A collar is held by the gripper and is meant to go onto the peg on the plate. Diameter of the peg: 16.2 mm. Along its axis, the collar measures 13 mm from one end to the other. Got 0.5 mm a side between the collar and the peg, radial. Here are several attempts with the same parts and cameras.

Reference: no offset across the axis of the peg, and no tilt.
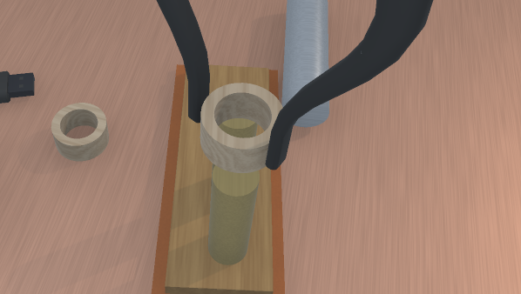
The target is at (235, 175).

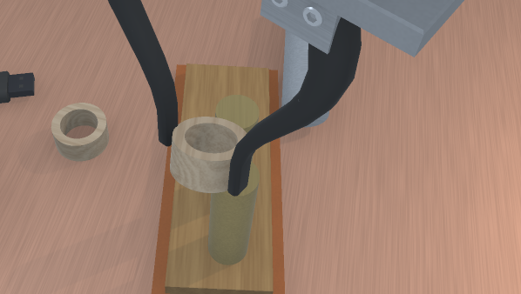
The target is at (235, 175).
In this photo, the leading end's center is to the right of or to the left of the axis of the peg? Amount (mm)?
9.8 mm left
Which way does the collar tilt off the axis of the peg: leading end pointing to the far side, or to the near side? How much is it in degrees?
20.1° to the near side
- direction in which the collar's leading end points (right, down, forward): [-0.11, 0.86, 0.50]

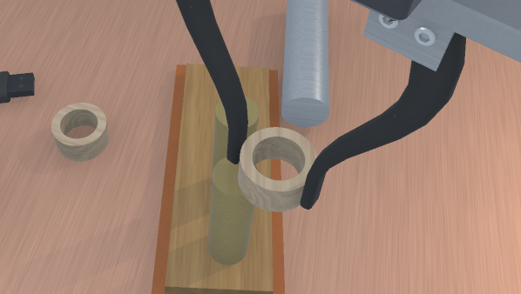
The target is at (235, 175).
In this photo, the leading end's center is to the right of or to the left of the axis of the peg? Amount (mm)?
13.2 mm right
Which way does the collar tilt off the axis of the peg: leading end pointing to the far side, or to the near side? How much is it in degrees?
0.5° to the near side
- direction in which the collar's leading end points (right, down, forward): [-0.04, 0.64, 0.76]

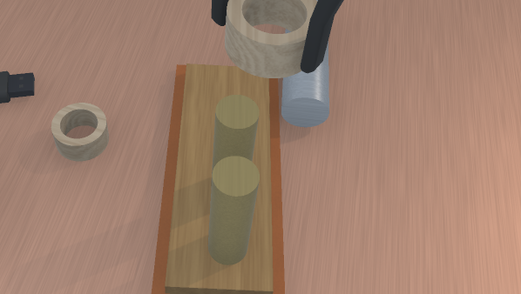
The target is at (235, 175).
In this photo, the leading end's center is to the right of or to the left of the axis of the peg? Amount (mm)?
4.9 mm right
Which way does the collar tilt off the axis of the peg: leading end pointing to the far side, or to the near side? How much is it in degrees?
0.0°
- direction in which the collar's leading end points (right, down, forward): [-0.05, 0.64, 0.77]

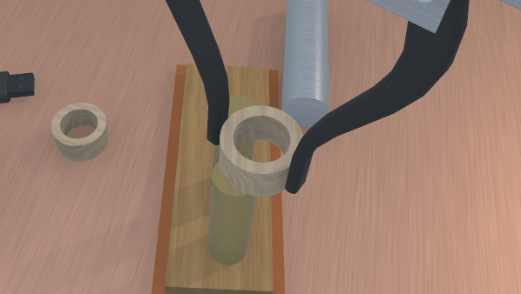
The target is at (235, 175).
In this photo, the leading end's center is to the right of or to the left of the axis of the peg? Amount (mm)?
6.9 mm right
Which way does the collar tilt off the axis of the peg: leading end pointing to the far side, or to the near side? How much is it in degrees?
0.5° to the far side
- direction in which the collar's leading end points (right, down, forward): [-0.02, 0.63, 0.77]

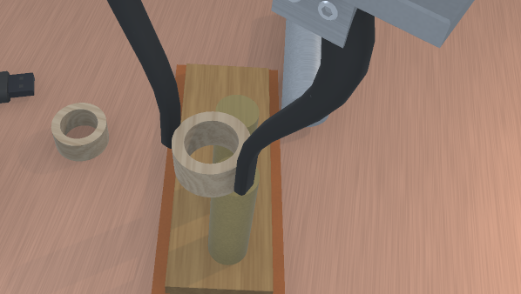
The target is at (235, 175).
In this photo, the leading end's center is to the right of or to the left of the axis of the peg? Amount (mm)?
8.1 mm left
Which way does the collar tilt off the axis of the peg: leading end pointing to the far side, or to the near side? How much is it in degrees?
2.5° to the near side
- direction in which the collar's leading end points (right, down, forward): [0.01, 0.67, 0.74]

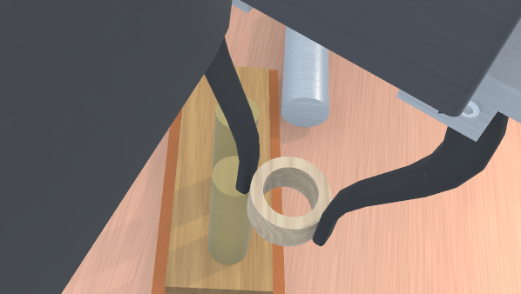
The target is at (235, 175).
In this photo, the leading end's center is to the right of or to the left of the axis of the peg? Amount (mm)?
18.2 mm right
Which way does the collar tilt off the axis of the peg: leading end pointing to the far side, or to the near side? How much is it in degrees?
2.5° to the far side
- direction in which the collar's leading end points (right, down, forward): [-0.06, 0.60, 0.80]

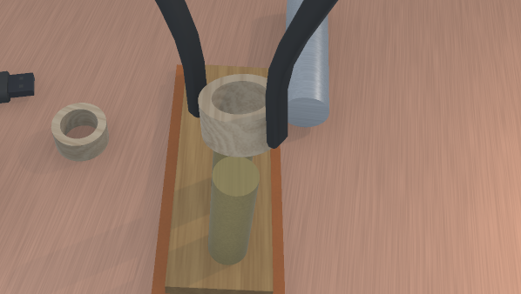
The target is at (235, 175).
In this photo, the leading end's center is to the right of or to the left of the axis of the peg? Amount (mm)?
0.4 mm right
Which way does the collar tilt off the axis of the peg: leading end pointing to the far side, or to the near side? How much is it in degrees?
14.7° to the near side
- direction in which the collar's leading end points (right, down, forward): [0.06, 0.82, 0.57]
